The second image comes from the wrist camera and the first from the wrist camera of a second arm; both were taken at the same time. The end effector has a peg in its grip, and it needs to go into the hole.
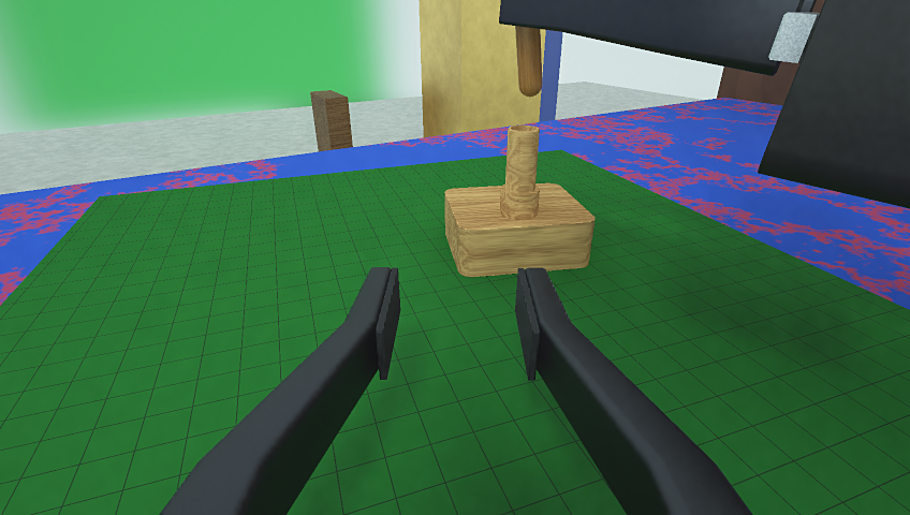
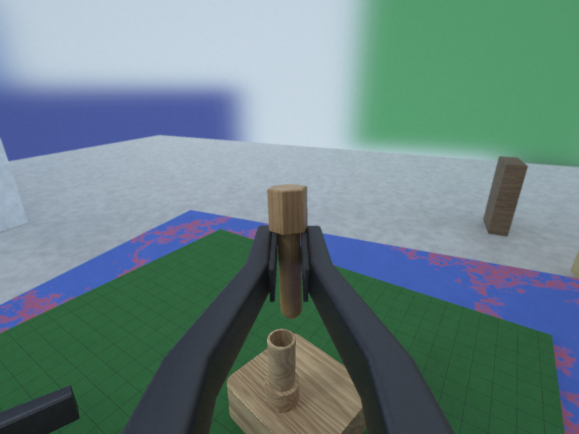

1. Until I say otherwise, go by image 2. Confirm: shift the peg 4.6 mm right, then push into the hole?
No. That move goes the wrong way. Tilt the peg's upper end 7° toward the camera, pivoting on its tip. Shift the peg 4.6 mm left. Then slide it straight in.
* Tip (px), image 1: (531, 96)
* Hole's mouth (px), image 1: (523, 128)
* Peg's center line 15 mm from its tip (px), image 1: (529, 57)
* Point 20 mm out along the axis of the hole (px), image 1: (526, 77)
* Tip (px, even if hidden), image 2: (291, 316)
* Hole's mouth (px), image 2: (281, 338)
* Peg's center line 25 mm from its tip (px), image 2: (289, 265)
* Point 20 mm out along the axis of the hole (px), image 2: (281, 302)
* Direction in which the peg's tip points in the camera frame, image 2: [0.03, 0.96, 0.27]
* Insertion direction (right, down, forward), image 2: [0.00, 0.93, 0.38]
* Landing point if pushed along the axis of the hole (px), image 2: (291, 338)
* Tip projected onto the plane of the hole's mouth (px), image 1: (529, 126)
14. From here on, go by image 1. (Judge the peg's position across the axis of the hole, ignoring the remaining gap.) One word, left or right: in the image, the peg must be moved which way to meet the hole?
left
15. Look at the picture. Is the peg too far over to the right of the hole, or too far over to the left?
right
